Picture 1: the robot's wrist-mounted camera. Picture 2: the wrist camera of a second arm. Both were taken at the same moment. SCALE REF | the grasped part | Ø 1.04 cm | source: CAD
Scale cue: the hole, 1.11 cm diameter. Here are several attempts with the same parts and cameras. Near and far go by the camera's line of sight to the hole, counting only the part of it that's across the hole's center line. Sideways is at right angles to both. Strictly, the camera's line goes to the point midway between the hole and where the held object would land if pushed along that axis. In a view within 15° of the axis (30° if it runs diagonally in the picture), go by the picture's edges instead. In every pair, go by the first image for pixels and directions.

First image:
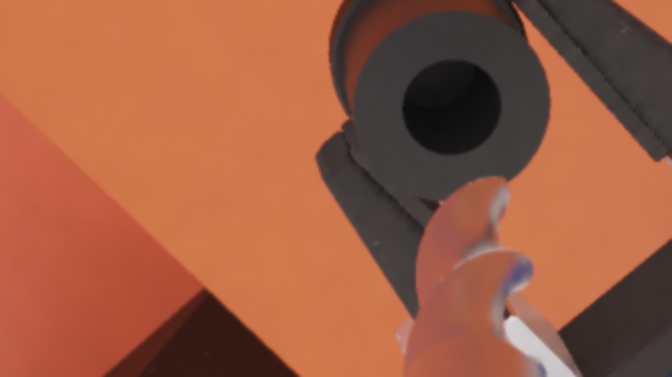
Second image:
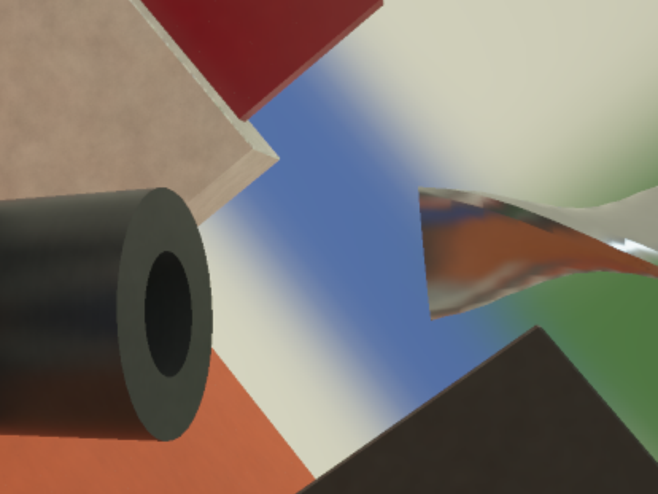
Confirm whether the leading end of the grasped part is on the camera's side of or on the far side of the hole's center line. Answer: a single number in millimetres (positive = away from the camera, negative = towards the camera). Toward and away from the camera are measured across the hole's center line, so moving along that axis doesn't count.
5
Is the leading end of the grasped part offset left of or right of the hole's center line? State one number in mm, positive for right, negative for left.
-3
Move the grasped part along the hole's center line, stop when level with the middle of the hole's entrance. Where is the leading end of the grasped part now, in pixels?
[449, 158]
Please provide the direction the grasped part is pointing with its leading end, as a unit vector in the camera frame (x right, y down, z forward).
[0.14, -0.23, 0.96]
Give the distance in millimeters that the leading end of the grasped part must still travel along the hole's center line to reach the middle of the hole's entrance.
22 mm

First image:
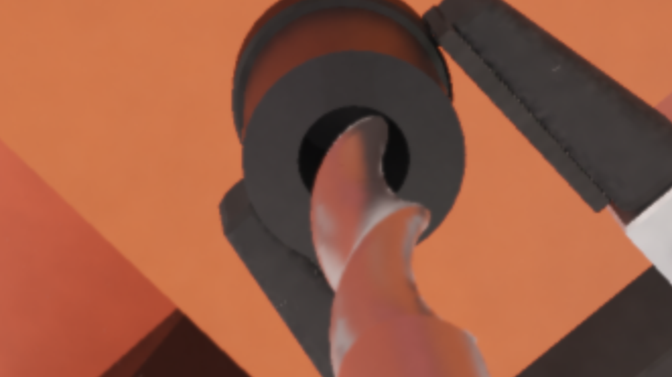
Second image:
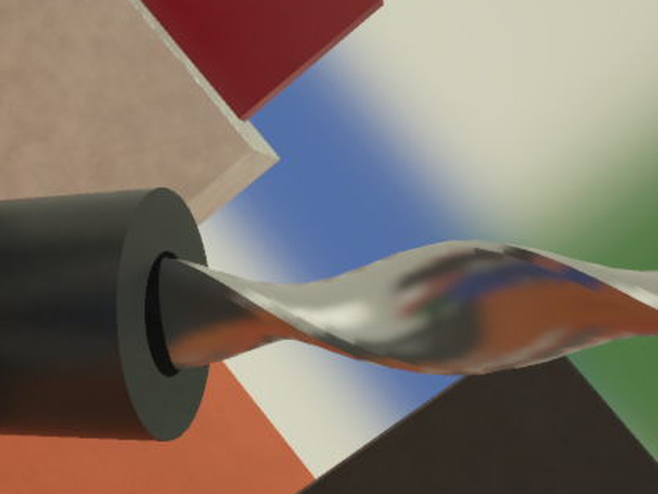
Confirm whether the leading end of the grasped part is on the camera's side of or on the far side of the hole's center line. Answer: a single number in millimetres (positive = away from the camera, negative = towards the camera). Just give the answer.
0
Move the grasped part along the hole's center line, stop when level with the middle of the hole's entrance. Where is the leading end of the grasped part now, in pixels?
[353, 159]
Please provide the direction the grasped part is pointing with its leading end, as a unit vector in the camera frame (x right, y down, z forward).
[-0.02, -0.32, 0.95]
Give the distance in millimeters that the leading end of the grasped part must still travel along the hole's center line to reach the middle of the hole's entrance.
0 mm

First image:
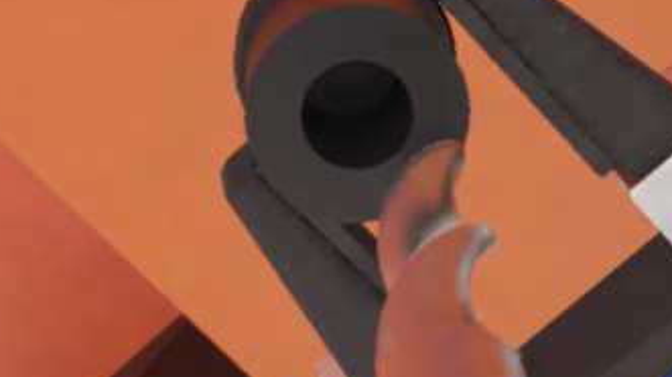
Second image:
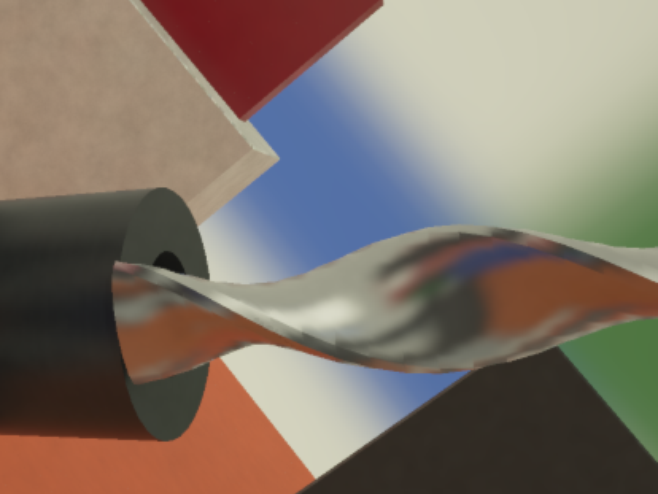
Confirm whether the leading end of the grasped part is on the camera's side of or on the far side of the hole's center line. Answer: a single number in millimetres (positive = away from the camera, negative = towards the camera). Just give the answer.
9
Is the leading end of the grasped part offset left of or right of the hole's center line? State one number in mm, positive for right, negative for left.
5
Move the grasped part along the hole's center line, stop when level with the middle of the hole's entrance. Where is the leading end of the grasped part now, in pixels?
[430, 182]
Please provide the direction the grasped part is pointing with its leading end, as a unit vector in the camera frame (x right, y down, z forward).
[0.08, -0.29, 0.96]
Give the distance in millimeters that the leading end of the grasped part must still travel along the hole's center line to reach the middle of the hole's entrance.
0 mm

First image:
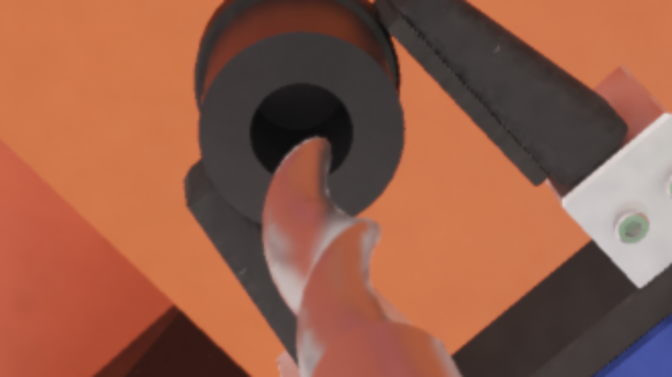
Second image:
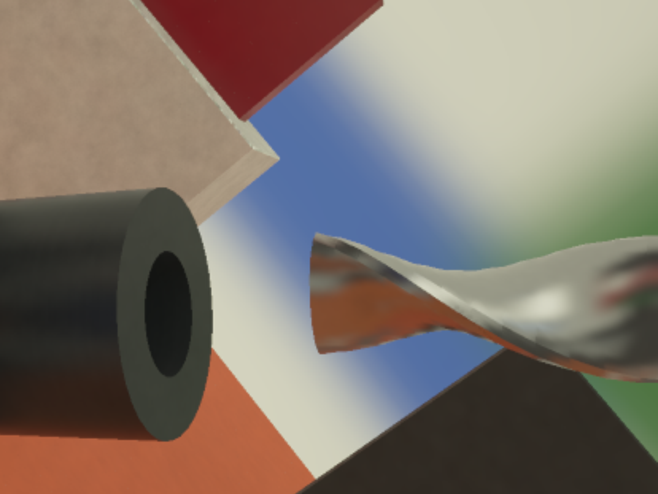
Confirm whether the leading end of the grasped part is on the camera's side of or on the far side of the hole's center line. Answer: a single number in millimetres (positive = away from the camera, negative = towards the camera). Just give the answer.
1
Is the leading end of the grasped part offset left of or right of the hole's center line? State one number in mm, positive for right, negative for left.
-1
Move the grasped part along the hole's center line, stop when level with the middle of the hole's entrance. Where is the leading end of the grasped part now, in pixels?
[295, 145]
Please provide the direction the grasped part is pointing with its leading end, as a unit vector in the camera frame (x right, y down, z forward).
[-0.09, -0.29, 0.95]
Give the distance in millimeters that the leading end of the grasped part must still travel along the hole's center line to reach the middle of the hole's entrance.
13 mm

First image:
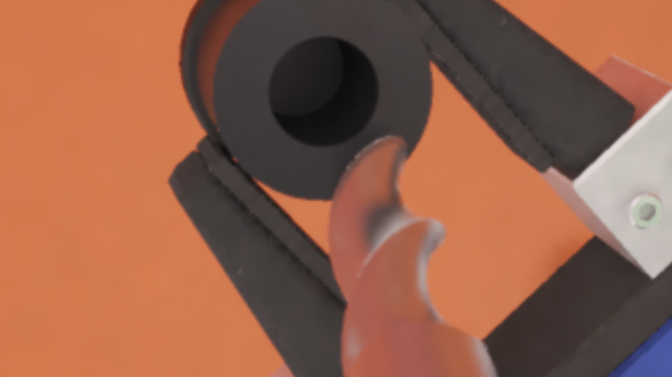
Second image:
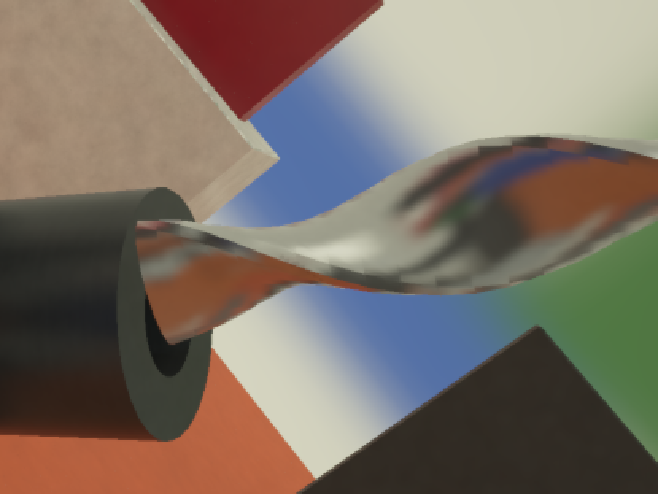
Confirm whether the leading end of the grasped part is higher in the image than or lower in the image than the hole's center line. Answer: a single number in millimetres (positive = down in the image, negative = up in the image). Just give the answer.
9
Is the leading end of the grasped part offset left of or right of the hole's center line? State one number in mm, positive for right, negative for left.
5
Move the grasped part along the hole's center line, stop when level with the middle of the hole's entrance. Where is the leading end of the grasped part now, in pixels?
[368, 175]
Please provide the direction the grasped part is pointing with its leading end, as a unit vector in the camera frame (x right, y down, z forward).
[0.00, -0.29, 0.96]
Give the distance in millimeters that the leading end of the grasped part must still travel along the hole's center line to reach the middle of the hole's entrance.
3 mm

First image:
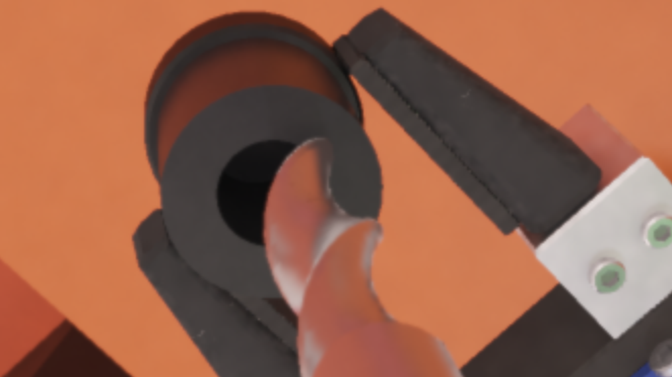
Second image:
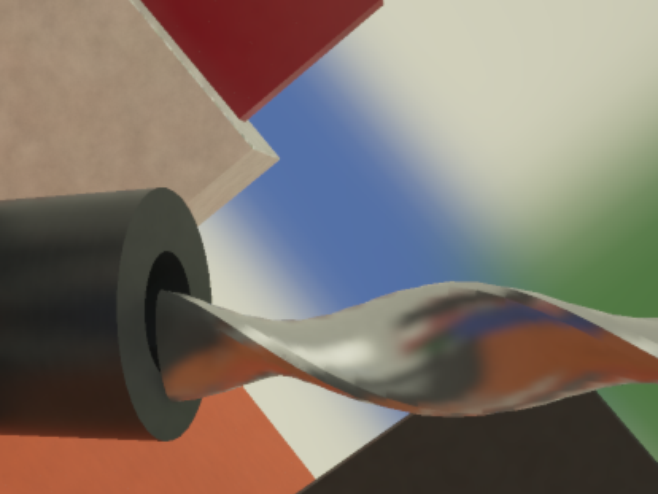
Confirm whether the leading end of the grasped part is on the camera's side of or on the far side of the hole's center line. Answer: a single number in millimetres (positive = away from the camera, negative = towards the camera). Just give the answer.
0
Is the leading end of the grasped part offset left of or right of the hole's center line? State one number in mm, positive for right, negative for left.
3
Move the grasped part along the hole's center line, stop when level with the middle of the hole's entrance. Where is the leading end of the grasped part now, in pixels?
[300, 181]
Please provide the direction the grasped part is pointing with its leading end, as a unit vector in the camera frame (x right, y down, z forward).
[-0.09, -0.29, 0.95]
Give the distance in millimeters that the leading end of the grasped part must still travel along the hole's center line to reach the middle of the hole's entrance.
0 mm
